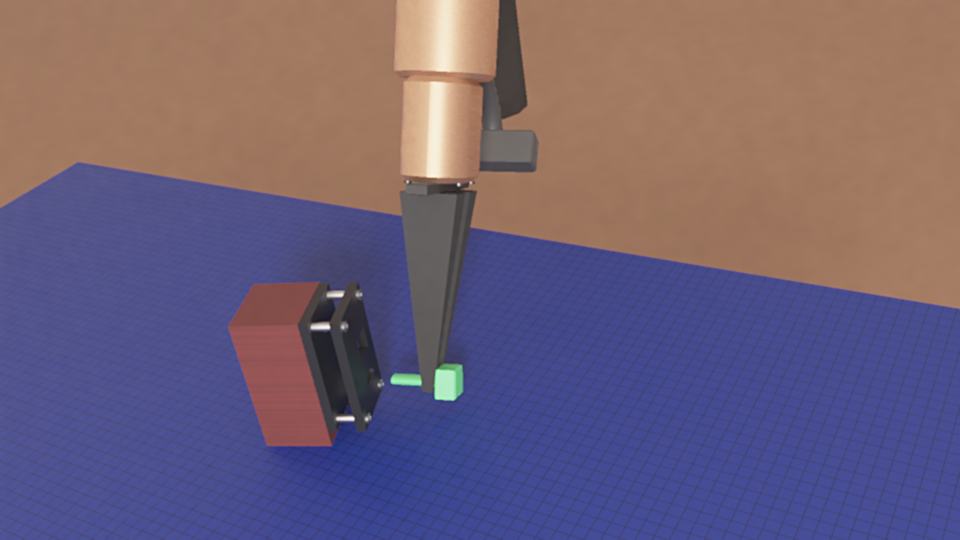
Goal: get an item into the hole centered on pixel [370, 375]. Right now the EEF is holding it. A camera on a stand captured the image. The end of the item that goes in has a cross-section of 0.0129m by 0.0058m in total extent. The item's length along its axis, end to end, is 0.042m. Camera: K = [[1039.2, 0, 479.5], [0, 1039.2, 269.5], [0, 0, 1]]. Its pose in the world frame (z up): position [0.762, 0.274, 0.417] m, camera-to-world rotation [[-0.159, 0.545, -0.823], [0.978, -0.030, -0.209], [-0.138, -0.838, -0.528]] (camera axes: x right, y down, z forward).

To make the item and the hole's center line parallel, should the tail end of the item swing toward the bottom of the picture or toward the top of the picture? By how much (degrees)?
Up, 3 deg
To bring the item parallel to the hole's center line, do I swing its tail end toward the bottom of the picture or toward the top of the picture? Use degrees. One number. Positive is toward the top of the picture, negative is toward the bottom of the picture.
3
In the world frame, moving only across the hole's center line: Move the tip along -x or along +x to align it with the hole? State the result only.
+x
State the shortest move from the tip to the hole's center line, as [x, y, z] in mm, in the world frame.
[11.5, 0.0, 12.0]
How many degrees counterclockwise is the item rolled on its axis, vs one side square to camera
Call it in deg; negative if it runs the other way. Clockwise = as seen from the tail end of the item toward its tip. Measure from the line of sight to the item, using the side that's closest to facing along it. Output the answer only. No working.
14
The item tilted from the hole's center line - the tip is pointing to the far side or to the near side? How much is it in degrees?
Far side, 1 deg
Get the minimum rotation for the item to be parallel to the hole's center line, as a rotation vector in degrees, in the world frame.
[2, 0, 3]
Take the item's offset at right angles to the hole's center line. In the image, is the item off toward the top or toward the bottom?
Bottom
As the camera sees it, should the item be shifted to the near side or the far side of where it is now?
the near side
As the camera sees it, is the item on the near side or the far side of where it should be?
the far side
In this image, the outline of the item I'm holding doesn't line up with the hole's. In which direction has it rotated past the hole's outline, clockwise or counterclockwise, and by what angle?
Clockwise, 26°.
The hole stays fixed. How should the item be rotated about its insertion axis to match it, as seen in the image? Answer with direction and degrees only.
counterclockwise 26 degrees
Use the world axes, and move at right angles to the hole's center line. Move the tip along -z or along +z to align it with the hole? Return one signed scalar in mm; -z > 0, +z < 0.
-12
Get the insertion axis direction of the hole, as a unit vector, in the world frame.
[0.00, -1.00, 0.00]
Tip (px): [394, 378]
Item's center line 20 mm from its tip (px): [425, 380]
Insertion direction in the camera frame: [-0.98, 0.03, 0.21]
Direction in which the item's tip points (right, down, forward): [-0.97, -0.03, 0.24]
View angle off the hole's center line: 72 deg
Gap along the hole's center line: 11 mm
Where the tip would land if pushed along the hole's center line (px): [378, 378]
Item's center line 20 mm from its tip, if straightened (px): [425, 378]
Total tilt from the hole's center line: 4 deg
